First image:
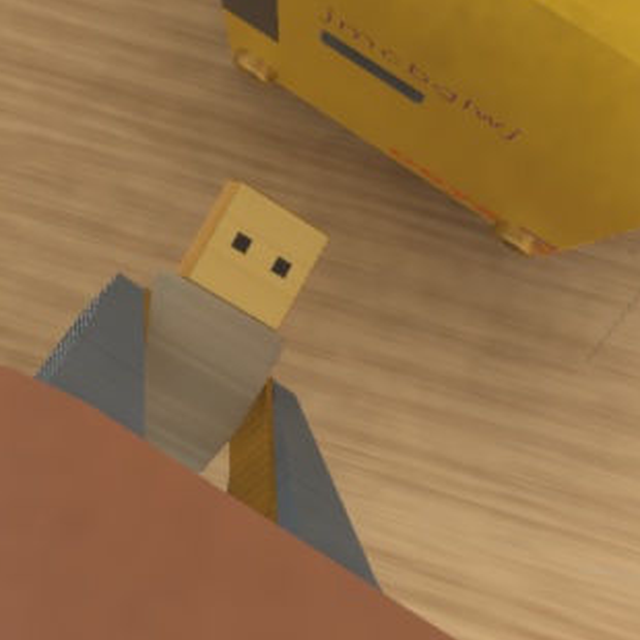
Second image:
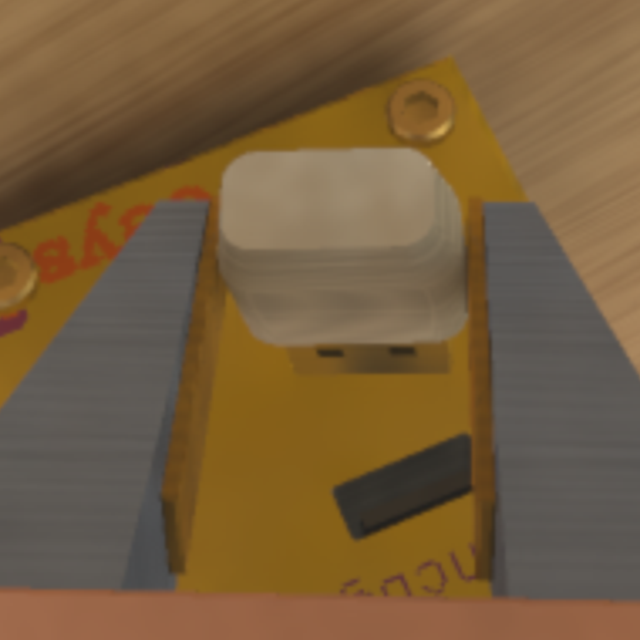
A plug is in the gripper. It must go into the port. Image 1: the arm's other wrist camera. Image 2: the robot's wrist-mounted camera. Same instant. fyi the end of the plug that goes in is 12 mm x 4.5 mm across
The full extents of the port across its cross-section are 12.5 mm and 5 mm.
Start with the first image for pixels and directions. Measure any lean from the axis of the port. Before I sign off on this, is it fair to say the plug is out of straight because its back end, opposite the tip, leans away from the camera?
No
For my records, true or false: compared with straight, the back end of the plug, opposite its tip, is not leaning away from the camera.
True
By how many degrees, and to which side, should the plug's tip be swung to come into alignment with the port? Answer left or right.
5 degrees, right
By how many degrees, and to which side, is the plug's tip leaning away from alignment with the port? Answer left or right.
5 degrees, left
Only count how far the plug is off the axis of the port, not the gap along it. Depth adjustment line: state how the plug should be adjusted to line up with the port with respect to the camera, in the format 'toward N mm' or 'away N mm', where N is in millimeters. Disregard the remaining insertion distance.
toward 6.0 mm
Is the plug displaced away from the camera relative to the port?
Yes
